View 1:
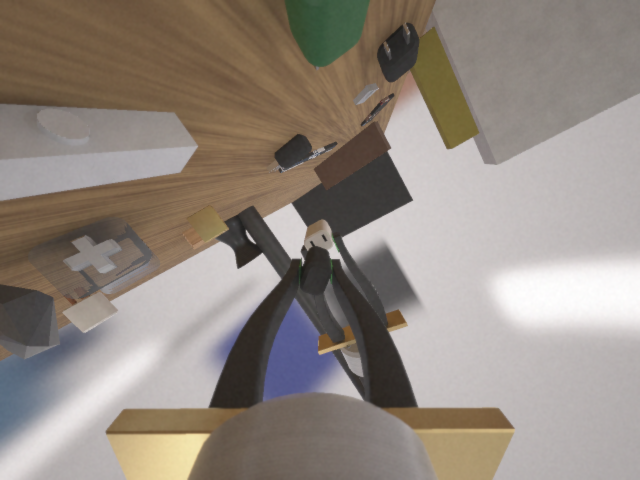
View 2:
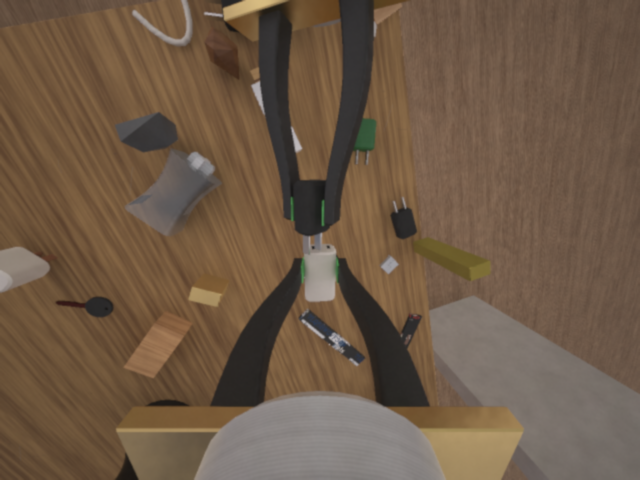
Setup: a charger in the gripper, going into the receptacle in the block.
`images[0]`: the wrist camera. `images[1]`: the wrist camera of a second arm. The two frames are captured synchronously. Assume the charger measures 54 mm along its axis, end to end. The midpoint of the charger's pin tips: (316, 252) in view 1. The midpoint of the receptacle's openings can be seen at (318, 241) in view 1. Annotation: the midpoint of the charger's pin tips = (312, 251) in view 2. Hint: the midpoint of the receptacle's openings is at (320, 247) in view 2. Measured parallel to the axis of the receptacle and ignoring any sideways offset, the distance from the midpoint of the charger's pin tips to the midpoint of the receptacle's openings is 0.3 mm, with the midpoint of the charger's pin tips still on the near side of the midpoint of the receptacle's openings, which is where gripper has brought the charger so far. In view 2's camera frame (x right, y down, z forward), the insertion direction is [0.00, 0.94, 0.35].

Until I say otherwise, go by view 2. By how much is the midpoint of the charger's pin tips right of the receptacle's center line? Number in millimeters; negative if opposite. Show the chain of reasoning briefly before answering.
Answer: Tip at (312, 251), receptacle at (320, 247)
Gap along the axis ≈ 0.3 mm
Pushed straight in, it lands at (312, 251)
Its miss has a component of 8.4 px left
Scale that way ≈ 1.22 px/mm
Offset = 8.4 / 1.22 = 6.9 mm
=> -6.9
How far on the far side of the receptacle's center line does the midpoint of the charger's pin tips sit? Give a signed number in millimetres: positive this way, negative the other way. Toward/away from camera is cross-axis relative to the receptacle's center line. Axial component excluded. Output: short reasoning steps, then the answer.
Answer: View 2: tip at (312, 251), receptacle at (320, 247)
View 1: tip at (316, 252), receptacle at (318, 241)
Let g be the gap along the axis, d the offset away from view 2's camera, and s the offset to the right in view 2
s ≈ -6.9 mm
In view 2 it looks -3.6 mm out along the axis: 0.92 g + 0.38 d + 0.01 s = -3.6
In view 1 it looks 11.3 mm out along the axis: 0.32 g - 0.86 d - 0.4 s = 11.3
Solving: g = 0.2 mm, d = -9.8 mm
=> -9.8
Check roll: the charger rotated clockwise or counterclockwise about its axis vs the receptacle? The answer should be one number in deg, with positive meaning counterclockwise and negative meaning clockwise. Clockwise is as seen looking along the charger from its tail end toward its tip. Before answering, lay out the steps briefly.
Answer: Across its tip, its midline runs from (305, 254) to (318, 249)
Matched to the receptacle, that would run from (303, 251) to (321, 251)
So it's rolled about 40° counterclockwise
=> 40
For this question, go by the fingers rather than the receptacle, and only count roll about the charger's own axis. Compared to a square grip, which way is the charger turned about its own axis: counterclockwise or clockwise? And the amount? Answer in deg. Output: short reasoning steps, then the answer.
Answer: Across its tip, its midline runs from (305, 254) to (318, 249)
Square in the fingers, that would run from (308, 254) to (316, 248)
So it's rolled about 19° clockwise
=> Clockwise, 19 degrees
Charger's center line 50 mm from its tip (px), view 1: (315, 277)
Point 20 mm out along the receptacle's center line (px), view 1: (318, 248)
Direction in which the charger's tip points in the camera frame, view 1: [-0.01, -0.30, 0.95]
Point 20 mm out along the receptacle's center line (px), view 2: (321, 224)
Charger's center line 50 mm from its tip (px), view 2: (312, 186)
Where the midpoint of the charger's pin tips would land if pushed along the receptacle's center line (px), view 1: (316, 252)
